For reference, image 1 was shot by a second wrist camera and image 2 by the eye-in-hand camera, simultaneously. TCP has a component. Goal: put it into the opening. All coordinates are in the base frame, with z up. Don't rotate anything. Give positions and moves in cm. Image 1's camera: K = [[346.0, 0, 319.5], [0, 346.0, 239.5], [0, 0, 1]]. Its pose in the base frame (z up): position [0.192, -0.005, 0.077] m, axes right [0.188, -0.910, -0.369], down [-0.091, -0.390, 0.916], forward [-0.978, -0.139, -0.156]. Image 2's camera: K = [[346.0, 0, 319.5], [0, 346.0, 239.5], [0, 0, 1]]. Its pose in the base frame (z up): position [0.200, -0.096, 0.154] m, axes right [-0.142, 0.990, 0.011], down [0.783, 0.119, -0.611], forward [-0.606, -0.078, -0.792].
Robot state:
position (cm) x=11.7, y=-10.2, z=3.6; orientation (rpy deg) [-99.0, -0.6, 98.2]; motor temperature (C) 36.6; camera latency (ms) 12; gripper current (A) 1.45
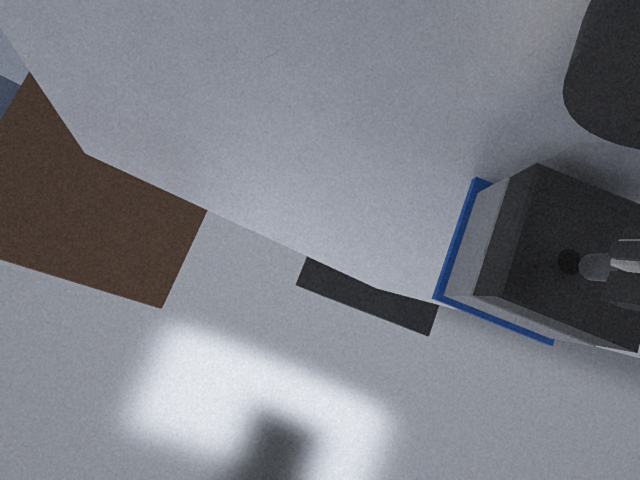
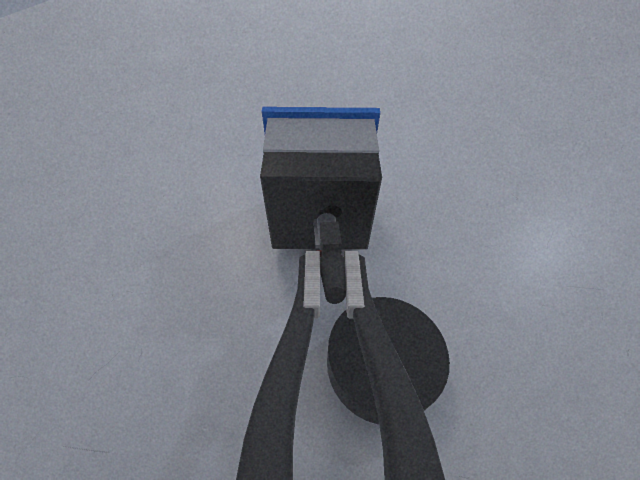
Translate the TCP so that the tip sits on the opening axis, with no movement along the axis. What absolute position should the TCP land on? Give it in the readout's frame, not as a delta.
x=11.7, y=-9.9, z=3.5
